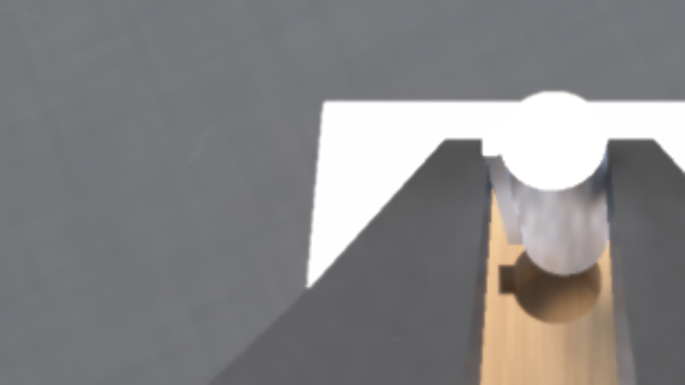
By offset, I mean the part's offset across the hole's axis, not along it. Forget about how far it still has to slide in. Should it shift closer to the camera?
Yes

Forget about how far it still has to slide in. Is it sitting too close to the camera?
No

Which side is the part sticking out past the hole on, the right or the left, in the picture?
right

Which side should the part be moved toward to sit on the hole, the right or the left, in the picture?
left

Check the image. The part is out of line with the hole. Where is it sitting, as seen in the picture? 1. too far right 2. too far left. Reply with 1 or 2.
1

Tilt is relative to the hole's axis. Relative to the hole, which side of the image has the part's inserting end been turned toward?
Right

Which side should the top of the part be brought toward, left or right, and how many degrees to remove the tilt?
Right, 3°

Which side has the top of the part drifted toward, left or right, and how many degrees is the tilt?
Left, 3°

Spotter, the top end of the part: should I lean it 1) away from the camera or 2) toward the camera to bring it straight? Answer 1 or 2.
1

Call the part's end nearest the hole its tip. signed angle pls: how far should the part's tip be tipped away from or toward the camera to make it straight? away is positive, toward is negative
-2°
